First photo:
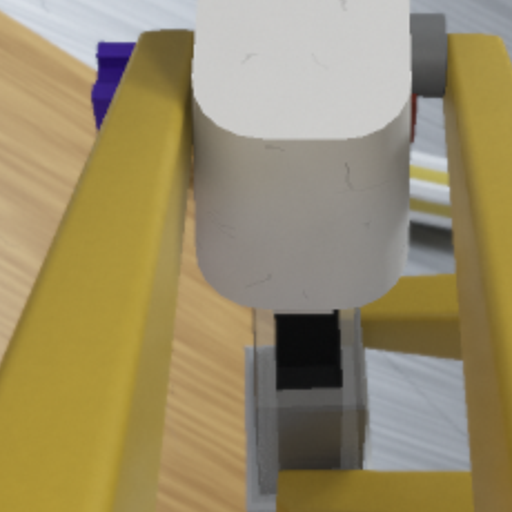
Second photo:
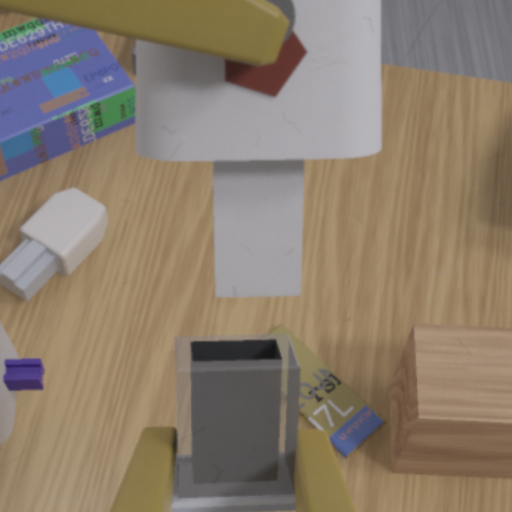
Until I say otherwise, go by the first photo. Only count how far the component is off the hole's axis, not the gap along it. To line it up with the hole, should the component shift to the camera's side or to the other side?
the camera's side
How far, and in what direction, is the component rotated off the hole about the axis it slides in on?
3 degrees clockwise
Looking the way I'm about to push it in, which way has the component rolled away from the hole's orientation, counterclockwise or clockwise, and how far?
Clockwise, 3°.
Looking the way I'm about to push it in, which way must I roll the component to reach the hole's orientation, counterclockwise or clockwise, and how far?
Counterclockwise, 3°.
